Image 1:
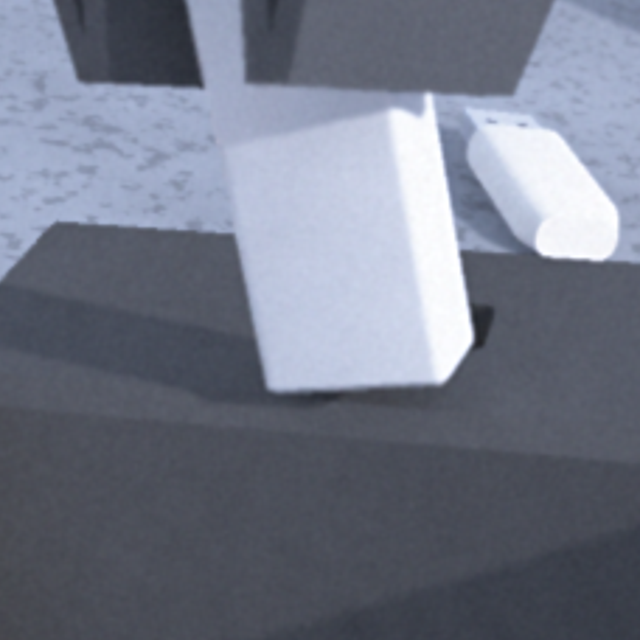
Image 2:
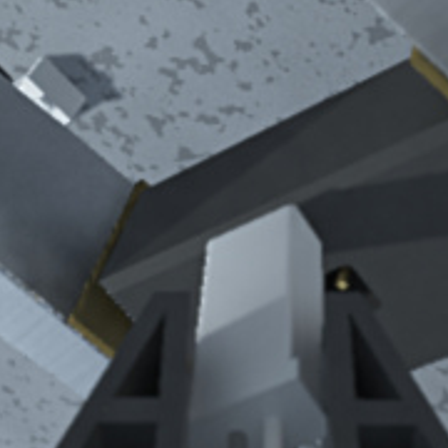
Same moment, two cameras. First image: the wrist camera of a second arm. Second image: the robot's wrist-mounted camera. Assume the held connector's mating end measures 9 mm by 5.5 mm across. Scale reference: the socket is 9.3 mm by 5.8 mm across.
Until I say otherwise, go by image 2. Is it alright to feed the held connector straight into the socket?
Not yet. Tilt the held connector's rear end 10 degrees left and 6 degrees farther from the camera, pivoting on its leading end. Twist it 6 degrees counterclockwise, as seen from its rear end. Move the held connector 6.9 mm right and 5.9 mm farther from the camera. Then guide it straight in.

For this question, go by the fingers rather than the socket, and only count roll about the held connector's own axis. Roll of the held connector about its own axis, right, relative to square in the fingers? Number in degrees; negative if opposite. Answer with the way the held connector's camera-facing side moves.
-30
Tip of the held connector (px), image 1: (371, 368)
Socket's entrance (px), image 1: (402, 320)
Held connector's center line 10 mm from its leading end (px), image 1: (333, 169)
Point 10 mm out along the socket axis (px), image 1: (403, 140)
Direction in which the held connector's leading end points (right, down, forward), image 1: [0.18, 0.93, 0.31]
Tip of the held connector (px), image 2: (264, 243)
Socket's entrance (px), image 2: (326, 301)
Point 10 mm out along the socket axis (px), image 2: (306, 381)
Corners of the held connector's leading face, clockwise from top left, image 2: (206, 240), (293, 201), (323, 245), (237, 283)
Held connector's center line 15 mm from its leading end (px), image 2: (258, 359)
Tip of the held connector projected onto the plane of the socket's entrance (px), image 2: (268, 232)
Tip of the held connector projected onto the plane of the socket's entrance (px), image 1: (371, 396)
